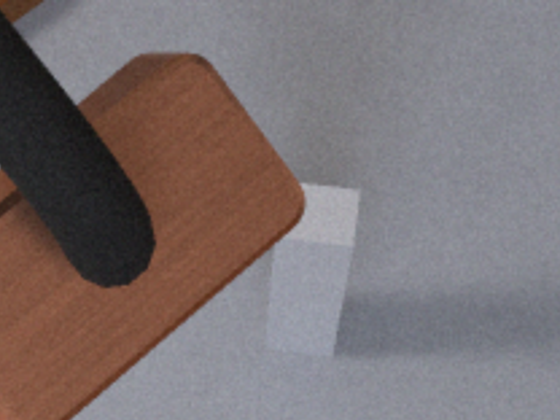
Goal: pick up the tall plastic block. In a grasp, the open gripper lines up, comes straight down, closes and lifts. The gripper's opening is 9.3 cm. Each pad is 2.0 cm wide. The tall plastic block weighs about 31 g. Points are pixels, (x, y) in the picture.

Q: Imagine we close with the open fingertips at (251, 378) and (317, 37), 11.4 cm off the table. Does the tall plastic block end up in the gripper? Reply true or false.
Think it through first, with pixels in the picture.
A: Way in: clear.
Between the pads: nothing. They close 0.3 cm short of it.
Answer: false
